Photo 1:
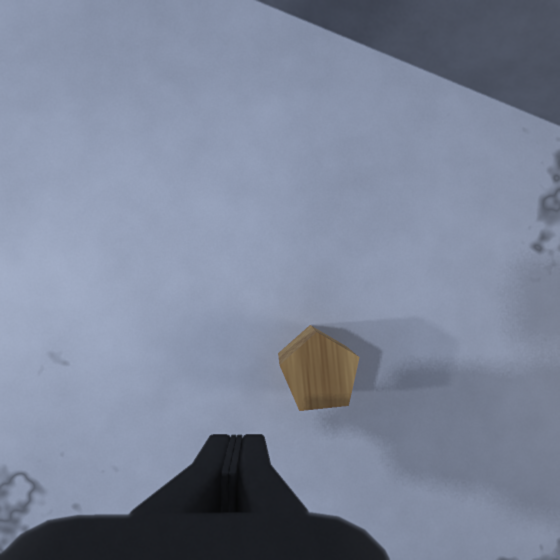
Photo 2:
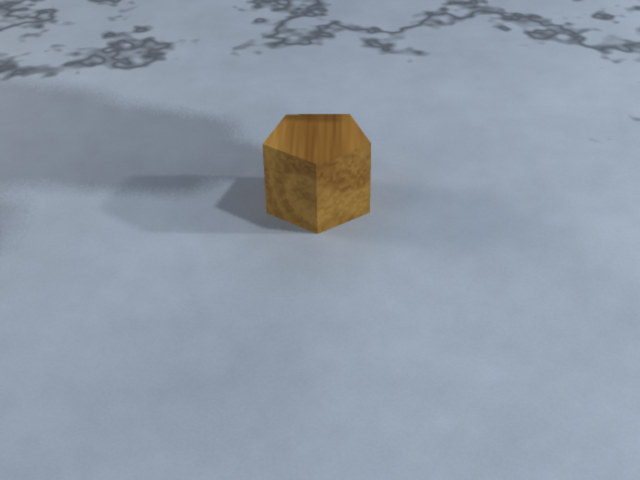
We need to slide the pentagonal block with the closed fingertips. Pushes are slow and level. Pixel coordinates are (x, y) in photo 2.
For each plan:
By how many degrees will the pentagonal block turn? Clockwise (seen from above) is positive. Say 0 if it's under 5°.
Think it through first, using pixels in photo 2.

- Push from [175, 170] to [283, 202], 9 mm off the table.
Center of mass: [317, 170]
Looking along the push, its line passes 17 mm right of the center of mass.
Pushing on the right turns it counterclockwise.
Answer: -35
